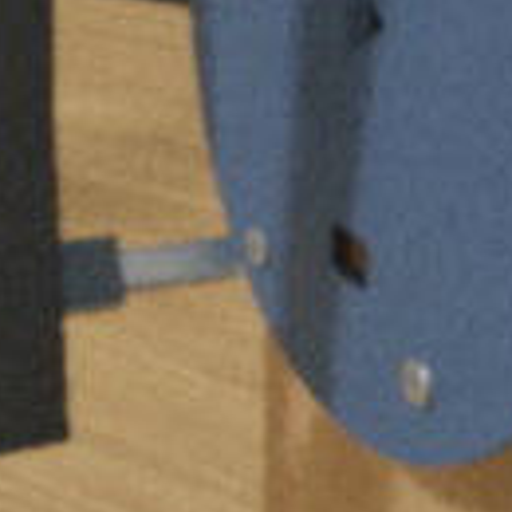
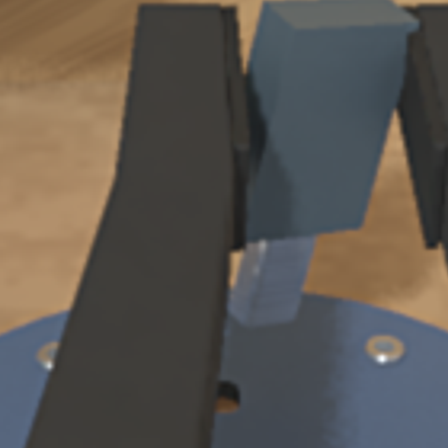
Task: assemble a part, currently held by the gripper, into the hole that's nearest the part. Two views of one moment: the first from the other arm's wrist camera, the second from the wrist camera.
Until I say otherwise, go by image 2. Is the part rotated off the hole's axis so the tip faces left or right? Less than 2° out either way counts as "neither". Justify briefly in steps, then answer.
Tip at (261, 313)
30 mm back along its center line: (331, 49)
If it were straight, that would be at (273, 55)
The difference has a component of 59.2 px right
At about 10.41 px/mm, that's 59.2 / 10.41 = 5.7 mm
Its rear end leans asin(5.7 / 30) = 11° that way, so its tip points left
Answer: left
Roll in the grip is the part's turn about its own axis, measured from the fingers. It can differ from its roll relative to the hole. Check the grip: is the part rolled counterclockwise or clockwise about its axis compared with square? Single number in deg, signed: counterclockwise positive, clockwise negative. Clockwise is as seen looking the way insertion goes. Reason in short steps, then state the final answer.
Across its tip, its midline runs from (234, 318) to (288, 309)
Square in the fingers, that would run from (229, 309) to (292, 318)
So it's rolled about 28° counterclockwise
Answer: 28
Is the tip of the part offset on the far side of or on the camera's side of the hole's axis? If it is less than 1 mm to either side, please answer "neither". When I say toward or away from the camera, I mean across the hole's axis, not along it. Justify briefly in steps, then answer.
Image 2: tip at (261, 313), hole at (202, 397)
Image 1: tip at (232, 258), hole at (349, 256)
Let g be the gap along the axis, d the offset away from image 2's camera, and s the offset to the right in image 2
s ≈ 5.6 mm
In image 2 it looks 8.1 mm out along the axis: 0.78 g + 0.63 d - 0.01 s = 8.1
In image 1 it looks -1.5 mm across the axis (down is positive): 0.88 d - 0.48 s = -1.5
Solving: g = 9.4 mm, d = 1.3 mm
Answer: far side
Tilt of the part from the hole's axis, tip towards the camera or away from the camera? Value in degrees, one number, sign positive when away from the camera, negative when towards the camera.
-5
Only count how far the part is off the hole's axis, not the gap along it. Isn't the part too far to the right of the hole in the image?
Yes
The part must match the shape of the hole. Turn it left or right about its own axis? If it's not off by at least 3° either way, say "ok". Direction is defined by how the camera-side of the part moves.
left
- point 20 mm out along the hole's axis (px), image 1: (146, 288)
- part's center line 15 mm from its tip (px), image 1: (72, 280)
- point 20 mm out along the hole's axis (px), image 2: (208, 232)
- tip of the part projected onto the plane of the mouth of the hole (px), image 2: (257, 390)
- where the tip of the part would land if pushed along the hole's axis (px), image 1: (322, 244)
